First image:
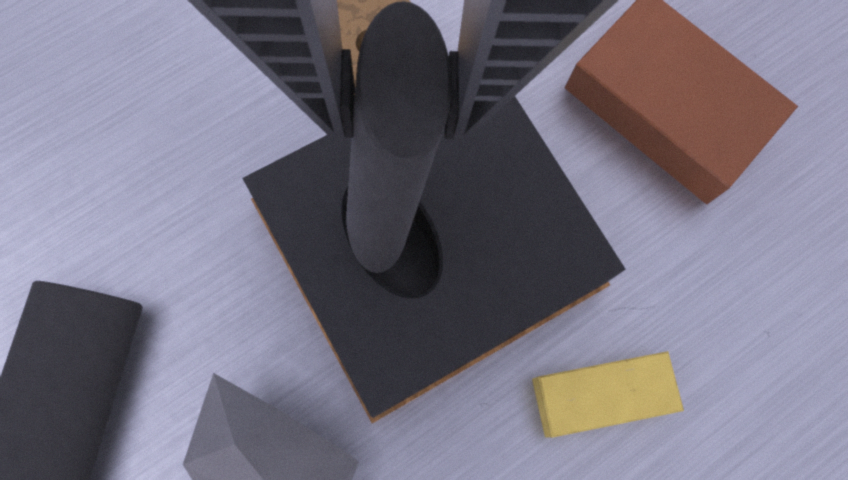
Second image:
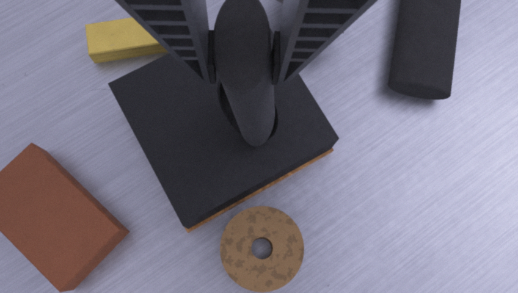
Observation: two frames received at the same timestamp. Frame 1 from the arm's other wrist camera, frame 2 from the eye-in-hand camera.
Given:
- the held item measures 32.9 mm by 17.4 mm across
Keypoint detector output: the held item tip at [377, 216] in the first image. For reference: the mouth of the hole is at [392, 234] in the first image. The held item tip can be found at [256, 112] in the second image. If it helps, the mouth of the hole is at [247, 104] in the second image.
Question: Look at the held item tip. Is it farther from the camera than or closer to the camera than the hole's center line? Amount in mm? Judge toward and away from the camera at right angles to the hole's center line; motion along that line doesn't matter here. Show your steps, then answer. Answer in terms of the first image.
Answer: The first image: lower end at [377, 216], hole at [392, 234]
The second image: lower end at [256, 112], hole at [247, 104]
Let g be the gap along the axis, d the offset away from the first image's camera, and s the offset to the right in the first image
s ≈ -3.7 mm
In the first image it looks 5.1 mm out along the axis: 0.25 g + 0.97 d + 0.03 s = 5.1
In the second image it looks -3.5 mm out along the axis: 0.33 g - 0.94 d - 0.09 s = -3.5
Solving: g = 2.1 mm, d = 4.8 mm
=> Farther, 4.8 mm

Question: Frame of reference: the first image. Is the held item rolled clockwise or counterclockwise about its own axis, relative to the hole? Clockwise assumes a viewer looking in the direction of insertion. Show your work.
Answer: Across its lower end, its midline runs from [349, 215] to [405, 217]
Matched to the hole, that would run from [352, 229] to [402, 204]
So it's rolled about 30° clockwise
=> Clockwise

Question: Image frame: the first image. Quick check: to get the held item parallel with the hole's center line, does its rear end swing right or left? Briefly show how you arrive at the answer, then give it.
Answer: Lower end at [377, 216]
50 mm back along its center line: [391, 144]
If it were straight, that would be at [372, 153]
The difference has a component of 20.2 px right
At about 4.62 px/mm, that's 20.2 / 4.62 = 4.4 mm
Its rear end leans asin(4.4 / 50) = 5° that way, so its lower end points left
=> Left

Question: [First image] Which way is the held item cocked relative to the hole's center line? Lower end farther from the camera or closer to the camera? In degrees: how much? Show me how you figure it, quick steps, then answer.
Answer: Lower end at [377, 216]
50 mm back along its center line: [391, 144]
If it were straight, that would be at [372, 153]
The difference has a component of 9.1 px farther from the camera
At about 4.35 px/mm, that's 9.1 / 4.35 = 2.1 mm
Its rear end leans asin(2.1 / 50) = 2° that way, so its lower end points closer to the camera
=> Closer, 2°
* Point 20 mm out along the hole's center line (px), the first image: [391, 215]
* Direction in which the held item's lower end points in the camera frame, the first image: [-0.12, 0.29, 0.95]
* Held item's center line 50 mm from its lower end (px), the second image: [248, 74]
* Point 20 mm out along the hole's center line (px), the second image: [248, 88]
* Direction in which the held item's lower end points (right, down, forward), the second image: [0.05, 0.19, 0.98]
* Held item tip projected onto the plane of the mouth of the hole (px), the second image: [256, 113]
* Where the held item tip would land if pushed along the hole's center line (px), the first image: [377, 218]
